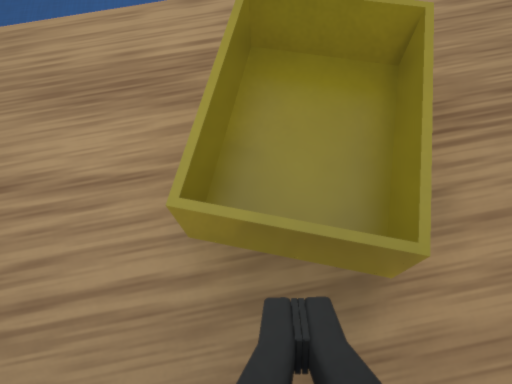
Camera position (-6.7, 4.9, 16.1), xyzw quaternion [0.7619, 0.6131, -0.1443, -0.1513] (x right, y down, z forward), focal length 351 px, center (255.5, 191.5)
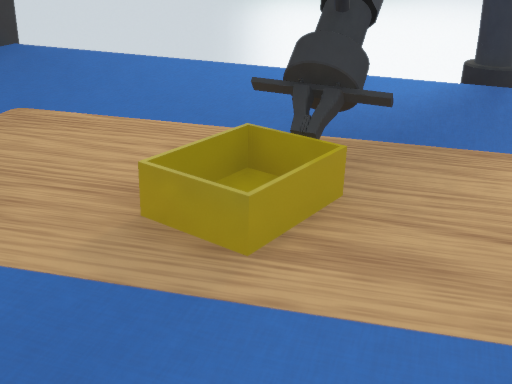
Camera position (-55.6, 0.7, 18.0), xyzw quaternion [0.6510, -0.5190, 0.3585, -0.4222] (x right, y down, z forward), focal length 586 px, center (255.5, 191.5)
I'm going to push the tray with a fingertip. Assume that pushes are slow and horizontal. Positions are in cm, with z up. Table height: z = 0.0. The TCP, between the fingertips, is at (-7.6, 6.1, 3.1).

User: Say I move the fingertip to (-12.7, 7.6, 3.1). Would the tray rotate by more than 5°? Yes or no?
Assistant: No

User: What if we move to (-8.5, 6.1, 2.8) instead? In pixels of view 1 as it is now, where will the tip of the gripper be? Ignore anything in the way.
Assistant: (290, 290)

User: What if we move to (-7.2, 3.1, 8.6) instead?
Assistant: (179, 342)
